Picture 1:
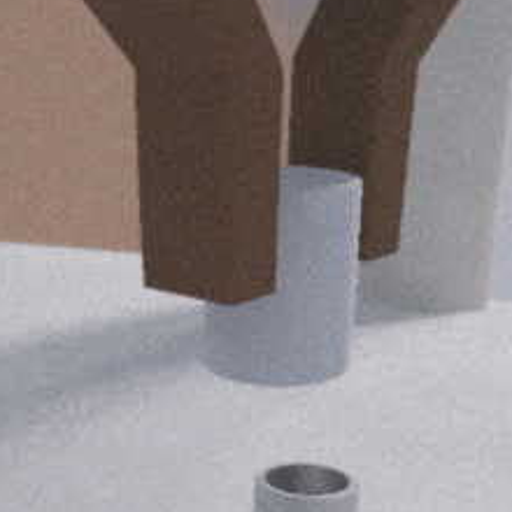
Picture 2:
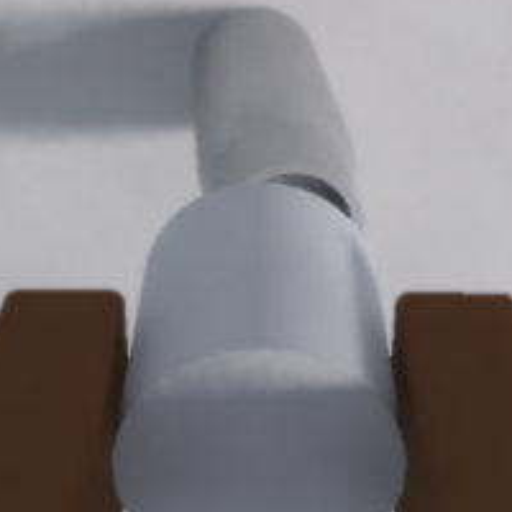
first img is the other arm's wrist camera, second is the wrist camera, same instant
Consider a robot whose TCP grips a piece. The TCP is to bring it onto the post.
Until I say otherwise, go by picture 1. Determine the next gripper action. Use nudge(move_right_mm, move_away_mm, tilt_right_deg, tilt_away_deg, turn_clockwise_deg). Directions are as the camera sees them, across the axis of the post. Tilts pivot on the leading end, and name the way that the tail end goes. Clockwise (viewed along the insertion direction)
nudge(5.7, 2.1, 2, 5, 0)
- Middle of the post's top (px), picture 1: x=307, y=479
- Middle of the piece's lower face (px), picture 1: x=277, y=362
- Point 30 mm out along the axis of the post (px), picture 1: x=320, y=291
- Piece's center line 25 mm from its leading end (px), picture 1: x=283, y=197
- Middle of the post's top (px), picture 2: x=291, y=230
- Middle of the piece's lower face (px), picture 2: x=260, y=287
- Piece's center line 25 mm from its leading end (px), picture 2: x=259, y=449
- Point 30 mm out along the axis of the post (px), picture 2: x=325, y=378
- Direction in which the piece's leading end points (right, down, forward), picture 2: [-0.03, -0.53, 0.85]
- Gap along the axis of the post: 19 mm
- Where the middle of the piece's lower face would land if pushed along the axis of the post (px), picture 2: x=246, y=202
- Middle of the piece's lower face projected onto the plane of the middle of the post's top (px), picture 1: x=270, y=482
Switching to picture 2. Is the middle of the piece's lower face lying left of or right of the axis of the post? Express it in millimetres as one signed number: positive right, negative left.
-4
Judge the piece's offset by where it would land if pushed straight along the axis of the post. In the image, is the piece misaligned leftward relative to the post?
Yes
